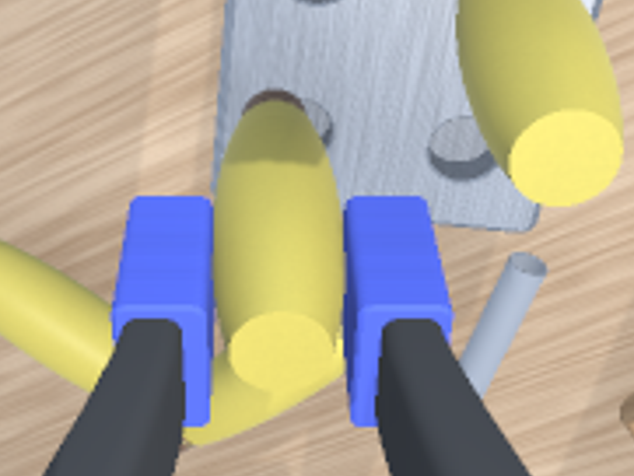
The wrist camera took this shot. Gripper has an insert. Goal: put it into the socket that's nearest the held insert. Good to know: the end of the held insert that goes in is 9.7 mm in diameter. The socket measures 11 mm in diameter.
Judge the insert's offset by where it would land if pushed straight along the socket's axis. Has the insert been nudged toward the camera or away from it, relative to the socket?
Toward it
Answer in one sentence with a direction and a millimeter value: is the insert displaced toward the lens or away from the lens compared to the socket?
It is displaced 3.4 mm toward the lens.
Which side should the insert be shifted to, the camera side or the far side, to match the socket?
The far side, 3.4 mm.
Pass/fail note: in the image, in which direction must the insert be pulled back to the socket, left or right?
Right
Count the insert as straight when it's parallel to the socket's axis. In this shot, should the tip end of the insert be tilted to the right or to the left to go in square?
It should be tilted to the right.
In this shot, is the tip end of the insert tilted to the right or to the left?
It's tilted to the left.
